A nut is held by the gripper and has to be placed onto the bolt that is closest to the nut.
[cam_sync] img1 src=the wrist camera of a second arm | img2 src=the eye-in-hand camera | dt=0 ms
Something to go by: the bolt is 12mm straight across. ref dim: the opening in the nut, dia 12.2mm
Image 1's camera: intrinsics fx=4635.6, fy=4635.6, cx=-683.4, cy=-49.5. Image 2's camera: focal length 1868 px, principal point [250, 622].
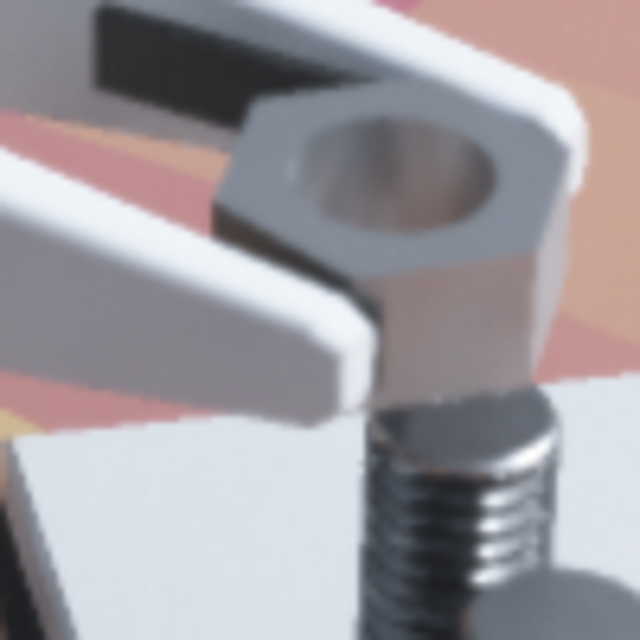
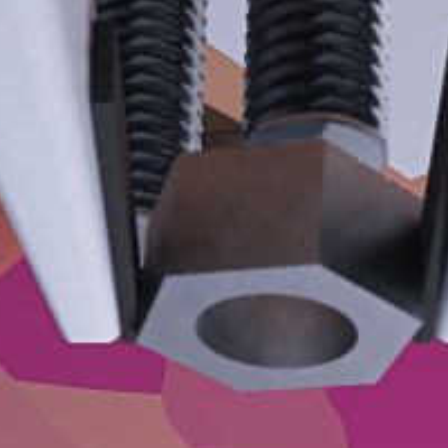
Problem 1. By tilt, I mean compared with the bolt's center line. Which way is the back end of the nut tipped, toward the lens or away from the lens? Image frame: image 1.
Toward the lens
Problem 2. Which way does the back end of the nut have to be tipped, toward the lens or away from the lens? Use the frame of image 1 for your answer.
Away from the lens
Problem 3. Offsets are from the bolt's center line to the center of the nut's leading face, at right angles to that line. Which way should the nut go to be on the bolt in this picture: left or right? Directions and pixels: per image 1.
right
